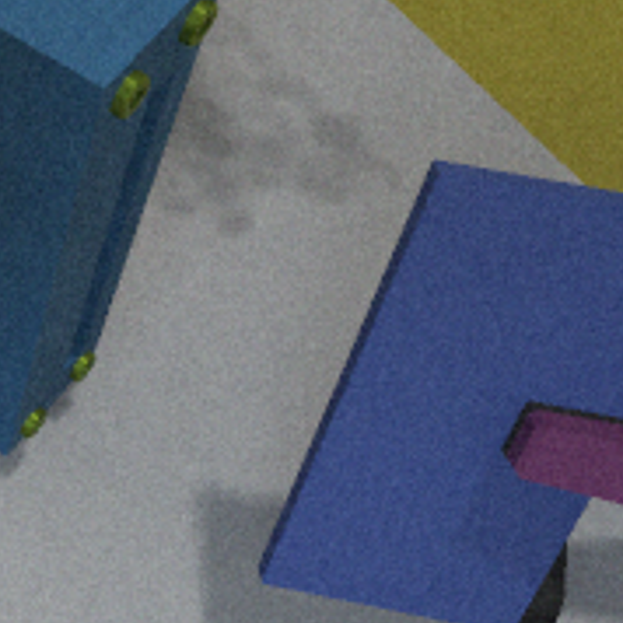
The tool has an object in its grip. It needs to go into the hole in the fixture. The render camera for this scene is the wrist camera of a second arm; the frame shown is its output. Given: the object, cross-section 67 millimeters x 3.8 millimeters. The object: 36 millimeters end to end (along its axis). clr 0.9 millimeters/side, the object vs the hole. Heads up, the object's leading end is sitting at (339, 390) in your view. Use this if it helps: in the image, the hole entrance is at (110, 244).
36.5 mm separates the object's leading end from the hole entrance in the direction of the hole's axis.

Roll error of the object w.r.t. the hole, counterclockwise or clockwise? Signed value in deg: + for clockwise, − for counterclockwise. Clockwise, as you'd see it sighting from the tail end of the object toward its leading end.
+30
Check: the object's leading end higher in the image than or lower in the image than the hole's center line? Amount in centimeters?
lower, 0.02 cm
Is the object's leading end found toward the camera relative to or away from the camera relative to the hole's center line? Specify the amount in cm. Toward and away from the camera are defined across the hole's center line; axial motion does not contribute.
Can't tell exactly from this view: somewhere between 0.30 cm toward and 0.80 cm away. A closer look or another angle would help.
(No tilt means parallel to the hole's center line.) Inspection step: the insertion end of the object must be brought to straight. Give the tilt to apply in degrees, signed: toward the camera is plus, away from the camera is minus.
-21°
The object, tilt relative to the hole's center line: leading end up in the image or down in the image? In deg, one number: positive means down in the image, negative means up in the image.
+22
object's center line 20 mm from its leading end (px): (490, 419)
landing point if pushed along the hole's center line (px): (112, 247)
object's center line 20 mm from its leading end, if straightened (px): (477, 477)
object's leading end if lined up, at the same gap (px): (339, 388)
